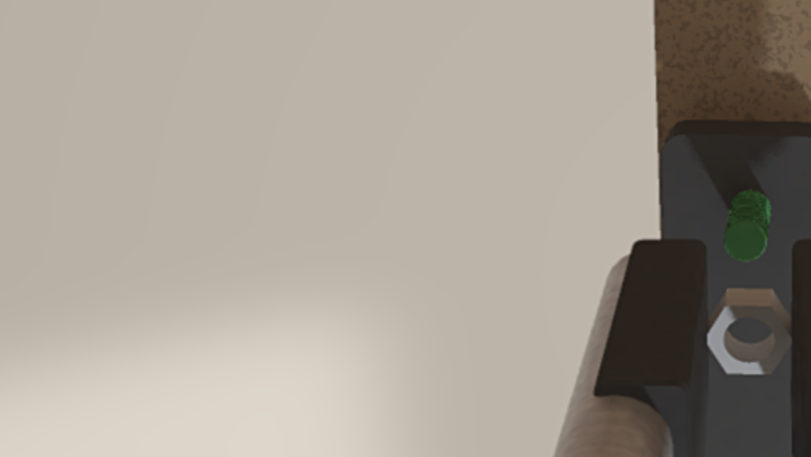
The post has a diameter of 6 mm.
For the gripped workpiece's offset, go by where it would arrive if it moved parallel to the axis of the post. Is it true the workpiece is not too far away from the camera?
No
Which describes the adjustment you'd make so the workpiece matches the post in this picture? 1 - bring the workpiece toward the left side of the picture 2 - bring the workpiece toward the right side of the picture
1
